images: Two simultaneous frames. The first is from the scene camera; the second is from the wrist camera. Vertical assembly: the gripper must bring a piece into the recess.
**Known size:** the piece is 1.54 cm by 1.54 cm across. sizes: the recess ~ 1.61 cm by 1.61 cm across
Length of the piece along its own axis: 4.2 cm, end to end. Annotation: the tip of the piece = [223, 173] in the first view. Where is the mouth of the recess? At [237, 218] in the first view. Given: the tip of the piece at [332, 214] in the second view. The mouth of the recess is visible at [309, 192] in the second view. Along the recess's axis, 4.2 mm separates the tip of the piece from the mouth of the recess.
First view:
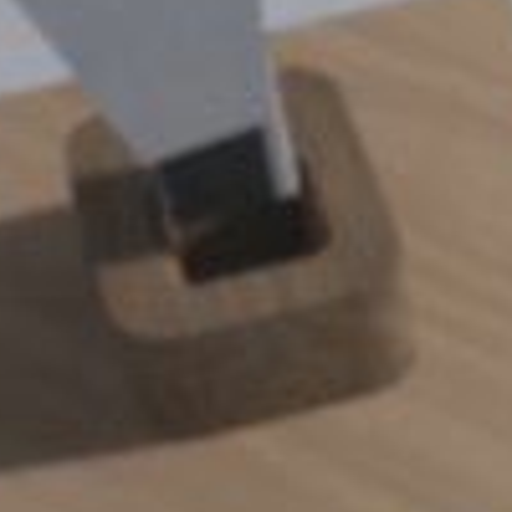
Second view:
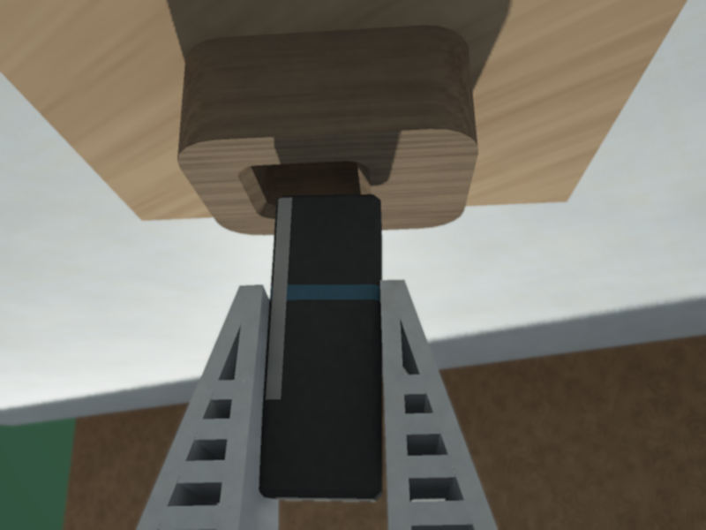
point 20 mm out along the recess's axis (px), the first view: [213, 88]
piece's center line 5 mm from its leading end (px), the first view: [215, 142]
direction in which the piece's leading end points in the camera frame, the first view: [0.07, 0.72, 0.69]
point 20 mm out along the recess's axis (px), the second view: [308, 315]
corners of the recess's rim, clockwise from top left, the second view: [247, 171], [356, 166], [362, 211], [268, 215]
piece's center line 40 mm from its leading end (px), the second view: [324, 486]
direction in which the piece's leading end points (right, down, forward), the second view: [0.02, -0.93, 0.36]
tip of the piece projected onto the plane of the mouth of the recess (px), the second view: [332, 190]
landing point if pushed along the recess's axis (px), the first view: [227, 199]
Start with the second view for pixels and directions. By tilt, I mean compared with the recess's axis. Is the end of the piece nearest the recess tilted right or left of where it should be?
right
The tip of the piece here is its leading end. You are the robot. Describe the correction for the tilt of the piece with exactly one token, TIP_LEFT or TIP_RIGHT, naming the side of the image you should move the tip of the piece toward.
TIP_LEFT
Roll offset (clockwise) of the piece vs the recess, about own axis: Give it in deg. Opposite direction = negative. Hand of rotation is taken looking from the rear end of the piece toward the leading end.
0
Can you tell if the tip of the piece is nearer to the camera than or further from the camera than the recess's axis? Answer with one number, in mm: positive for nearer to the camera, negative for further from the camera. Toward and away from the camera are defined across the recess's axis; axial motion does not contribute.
+0.8
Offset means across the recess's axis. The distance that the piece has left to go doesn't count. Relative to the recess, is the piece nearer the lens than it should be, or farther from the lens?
Nearer
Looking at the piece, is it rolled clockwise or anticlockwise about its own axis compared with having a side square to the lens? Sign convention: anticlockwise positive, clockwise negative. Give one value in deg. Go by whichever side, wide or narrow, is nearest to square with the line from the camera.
+6
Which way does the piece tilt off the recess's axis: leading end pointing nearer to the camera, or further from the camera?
further
